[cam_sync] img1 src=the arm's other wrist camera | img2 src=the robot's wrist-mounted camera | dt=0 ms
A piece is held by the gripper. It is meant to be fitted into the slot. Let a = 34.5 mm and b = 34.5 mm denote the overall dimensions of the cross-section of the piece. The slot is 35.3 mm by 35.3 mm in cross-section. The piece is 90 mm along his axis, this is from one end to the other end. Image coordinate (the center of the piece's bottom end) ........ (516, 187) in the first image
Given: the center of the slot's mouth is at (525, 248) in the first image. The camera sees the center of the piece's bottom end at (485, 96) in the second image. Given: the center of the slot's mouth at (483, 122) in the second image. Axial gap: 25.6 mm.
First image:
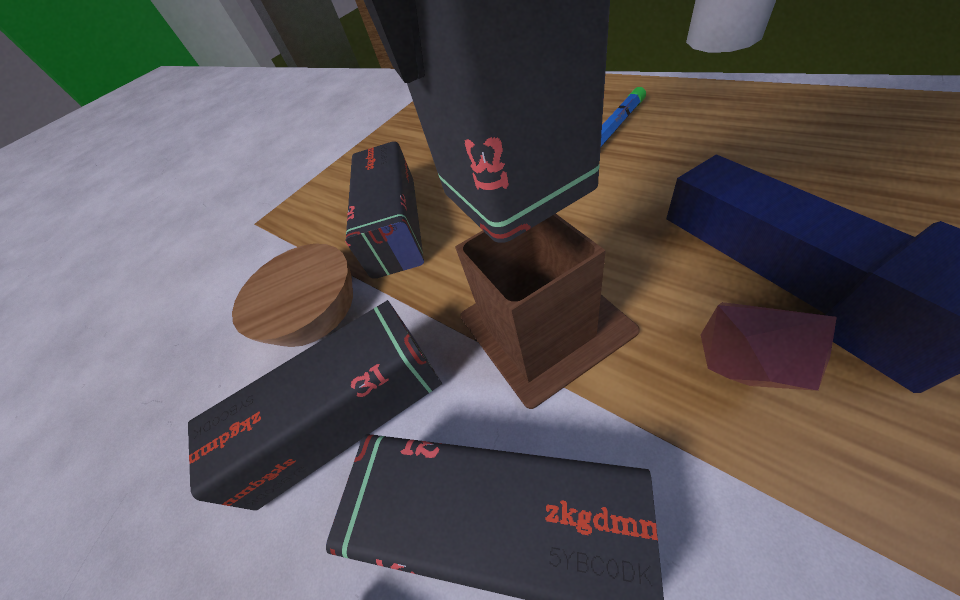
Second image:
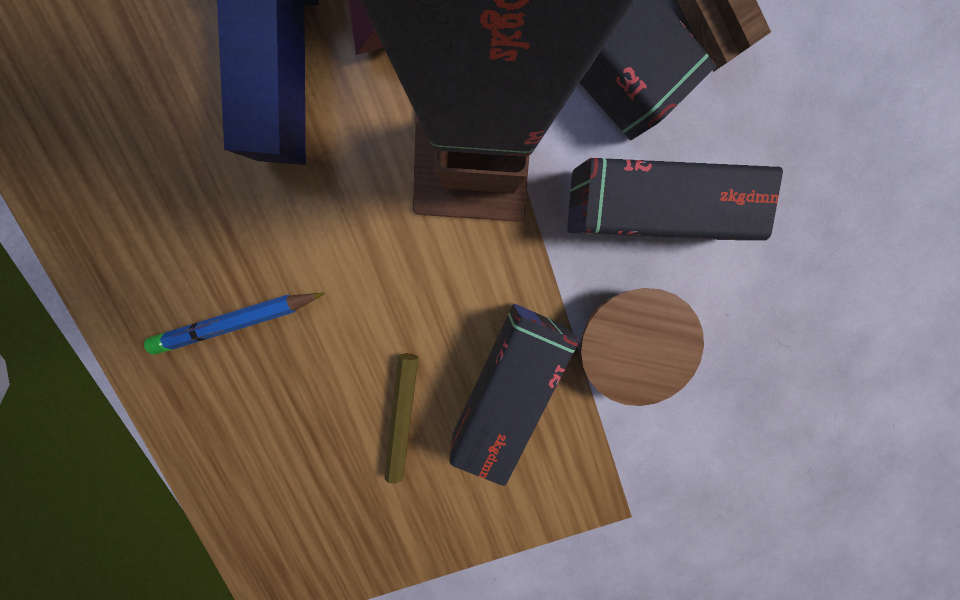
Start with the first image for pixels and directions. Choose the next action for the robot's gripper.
It's lined up and straight, so guide it straight in.
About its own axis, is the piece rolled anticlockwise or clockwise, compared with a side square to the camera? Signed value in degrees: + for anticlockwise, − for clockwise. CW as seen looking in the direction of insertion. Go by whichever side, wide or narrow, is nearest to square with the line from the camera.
30
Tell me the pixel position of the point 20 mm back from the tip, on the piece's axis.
(506, 120)
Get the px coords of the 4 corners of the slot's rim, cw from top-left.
(459, 246), (535, 202), (600, 250), (512, 305)
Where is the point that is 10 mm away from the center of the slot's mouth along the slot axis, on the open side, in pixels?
(522, 226)
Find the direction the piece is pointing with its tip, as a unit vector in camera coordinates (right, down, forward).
[0.21, 0.59, 0.78]
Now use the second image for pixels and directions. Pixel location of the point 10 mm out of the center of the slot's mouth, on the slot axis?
(484, 113)
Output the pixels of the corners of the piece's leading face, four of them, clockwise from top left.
(433, 32), (544, 40), (534, 157), (429, 150)
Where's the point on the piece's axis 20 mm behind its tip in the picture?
(487, 66)
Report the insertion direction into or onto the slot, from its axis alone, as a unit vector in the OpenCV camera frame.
[-0.01, -0.17, 0.98]
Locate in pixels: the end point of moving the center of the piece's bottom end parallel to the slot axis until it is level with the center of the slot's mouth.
(483, 122)
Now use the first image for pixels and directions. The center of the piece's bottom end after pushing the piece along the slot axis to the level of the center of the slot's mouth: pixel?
(525, 248)
